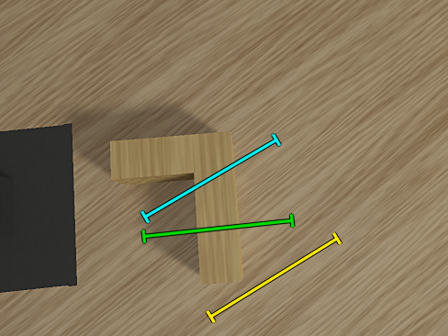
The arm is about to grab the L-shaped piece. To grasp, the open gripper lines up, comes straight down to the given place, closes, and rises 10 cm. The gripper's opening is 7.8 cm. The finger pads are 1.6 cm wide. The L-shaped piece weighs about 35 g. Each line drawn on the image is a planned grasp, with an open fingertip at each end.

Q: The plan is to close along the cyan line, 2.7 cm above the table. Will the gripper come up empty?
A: Yes
